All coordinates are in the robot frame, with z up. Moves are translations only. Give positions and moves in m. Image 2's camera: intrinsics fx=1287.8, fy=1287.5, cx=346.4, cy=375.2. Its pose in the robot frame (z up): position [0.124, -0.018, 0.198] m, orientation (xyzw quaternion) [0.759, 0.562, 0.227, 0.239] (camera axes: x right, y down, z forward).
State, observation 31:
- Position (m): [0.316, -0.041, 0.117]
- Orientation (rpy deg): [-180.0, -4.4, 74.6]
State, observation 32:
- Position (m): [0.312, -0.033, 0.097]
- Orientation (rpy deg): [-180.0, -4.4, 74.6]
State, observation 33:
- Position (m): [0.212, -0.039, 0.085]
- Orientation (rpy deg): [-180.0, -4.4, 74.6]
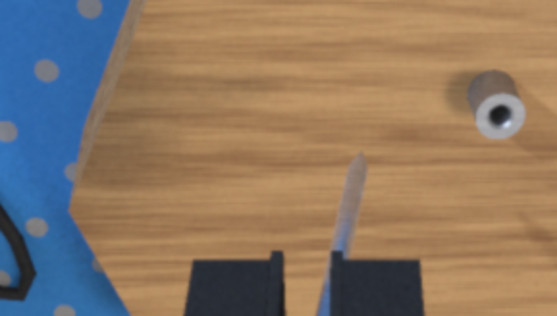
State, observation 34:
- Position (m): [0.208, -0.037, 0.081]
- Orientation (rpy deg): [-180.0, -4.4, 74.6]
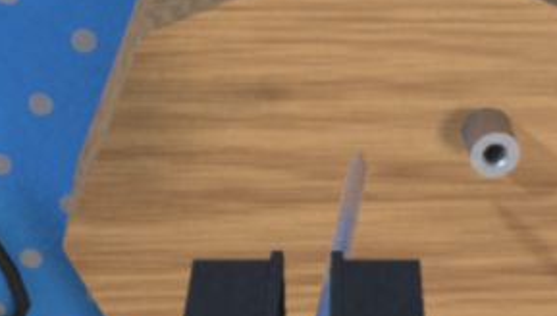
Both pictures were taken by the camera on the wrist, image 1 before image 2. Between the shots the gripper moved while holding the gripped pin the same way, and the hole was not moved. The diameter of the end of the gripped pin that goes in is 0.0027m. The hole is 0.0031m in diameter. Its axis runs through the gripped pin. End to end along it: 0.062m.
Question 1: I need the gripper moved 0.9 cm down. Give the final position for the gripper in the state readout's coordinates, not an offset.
[0.208, -0.037, 0.072]
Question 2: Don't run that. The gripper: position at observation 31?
[0.316, -0.041, 0.117]
